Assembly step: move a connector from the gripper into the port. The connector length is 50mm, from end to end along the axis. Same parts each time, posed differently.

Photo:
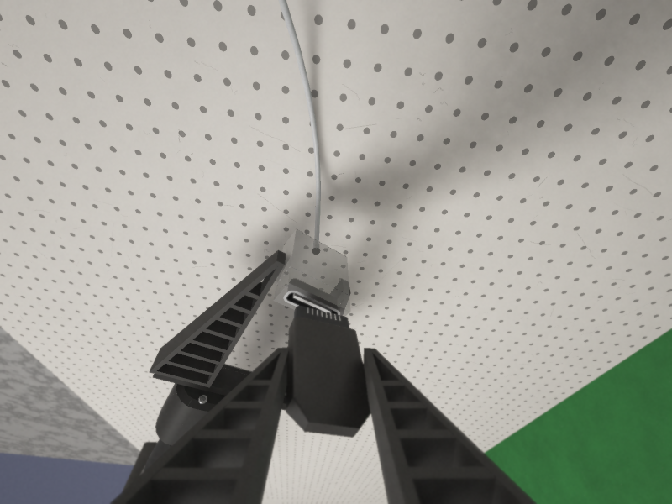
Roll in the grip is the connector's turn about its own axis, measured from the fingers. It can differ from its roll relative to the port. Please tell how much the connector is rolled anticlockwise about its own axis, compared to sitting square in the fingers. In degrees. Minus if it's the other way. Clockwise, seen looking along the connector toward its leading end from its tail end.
-21
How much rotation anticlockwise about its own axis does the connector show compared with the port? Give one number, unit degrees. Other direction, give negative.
+12

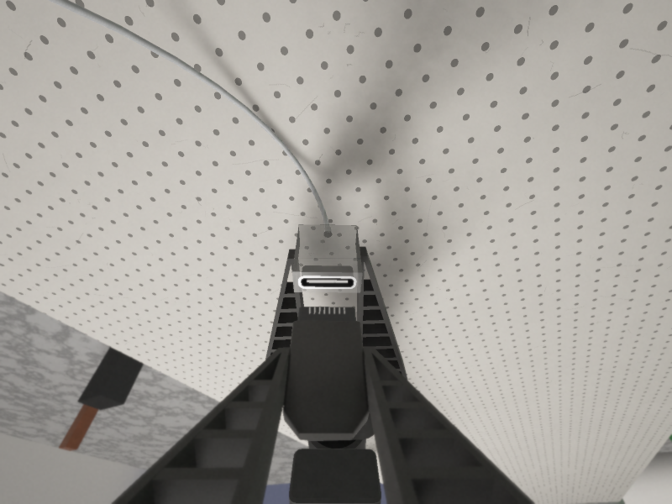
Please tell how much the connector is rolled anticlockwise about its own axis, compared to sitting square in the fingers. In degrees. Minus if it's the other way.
0
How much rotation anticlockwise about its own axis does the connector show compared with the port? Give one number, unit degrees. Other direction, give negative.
0

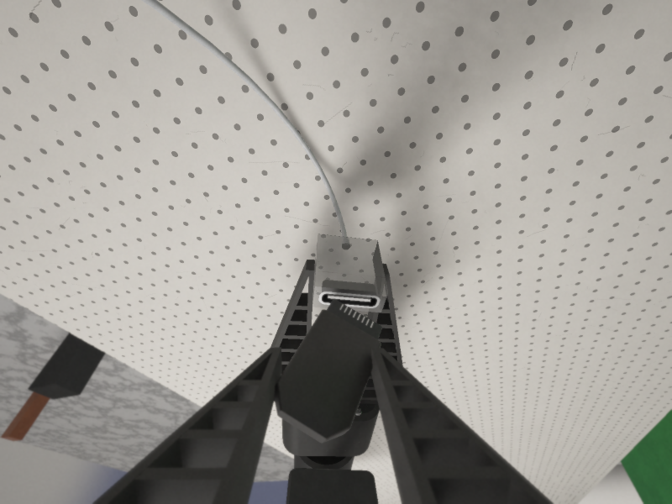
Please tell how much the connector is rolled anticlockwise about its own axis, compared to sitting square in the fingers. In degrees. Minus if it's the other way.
-19
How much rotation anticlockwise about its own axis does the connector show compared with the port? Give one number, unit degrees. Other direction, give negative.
-12

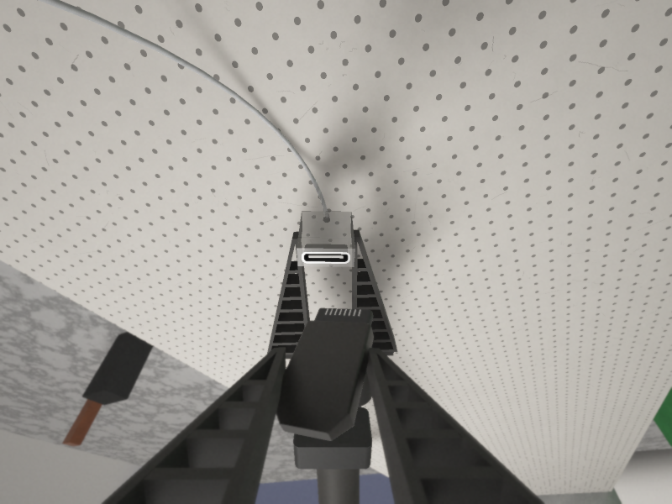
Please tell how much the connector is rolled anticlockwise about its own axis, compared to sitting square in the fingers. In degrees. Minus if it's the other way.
+15
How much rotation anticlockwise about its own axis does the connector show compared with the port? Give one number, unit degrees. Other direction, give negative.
+15

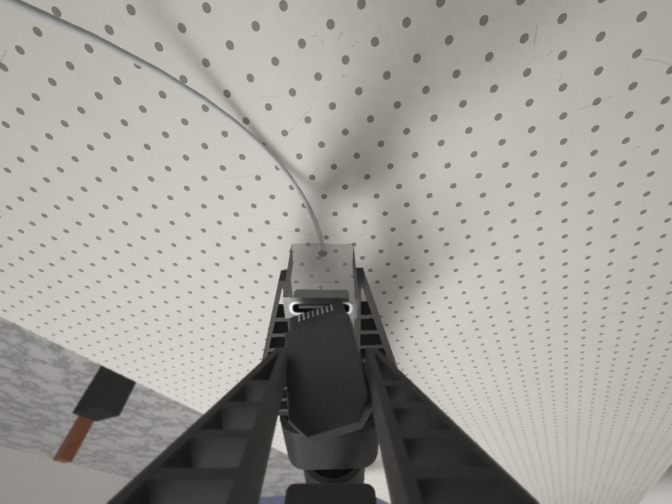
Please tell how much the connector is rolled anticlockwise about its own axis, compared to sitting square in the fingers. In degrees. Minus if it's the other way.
+18
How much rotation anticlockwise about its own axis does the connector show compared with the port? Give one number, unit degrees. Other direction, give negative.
+18

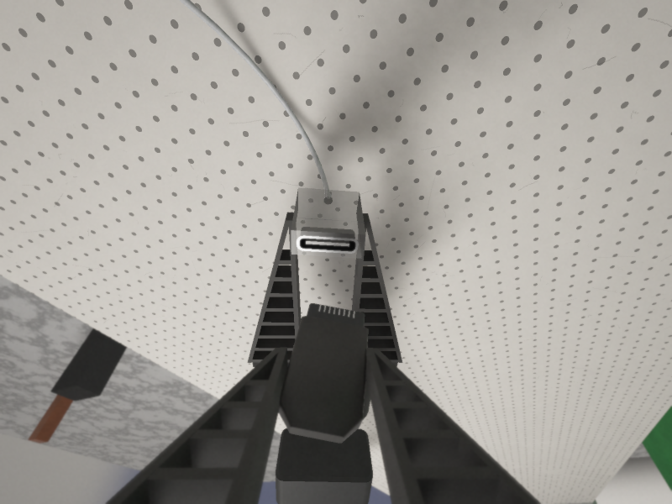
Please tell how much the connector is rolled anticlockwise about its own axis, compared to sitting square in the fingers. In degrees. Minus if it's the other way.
-6
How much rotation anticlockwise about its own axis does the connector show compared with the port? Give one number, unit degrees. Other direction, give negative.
-3
